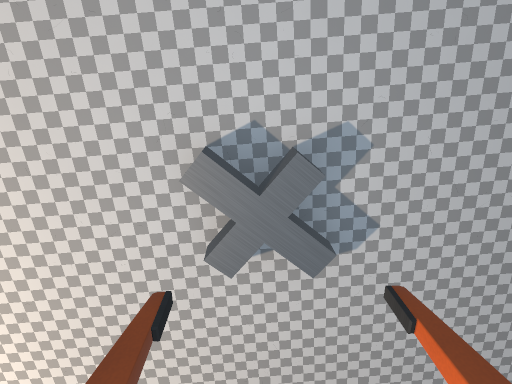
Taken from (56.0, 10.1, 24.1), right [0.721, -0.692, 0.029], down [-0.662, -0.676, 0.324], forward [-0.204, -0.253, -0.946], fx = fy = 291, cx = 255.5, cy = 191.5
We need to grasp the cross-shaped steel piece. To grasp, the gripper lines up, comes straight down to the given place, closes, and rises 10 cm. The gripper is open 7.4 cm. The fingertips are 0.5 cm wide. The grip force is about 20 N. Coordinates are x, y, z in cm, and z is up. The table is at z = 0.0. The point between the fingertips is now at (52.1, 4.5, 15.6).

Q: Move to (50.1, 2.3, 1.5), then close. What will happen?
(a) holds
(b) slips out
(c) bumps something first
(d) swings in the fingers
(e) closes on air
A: a
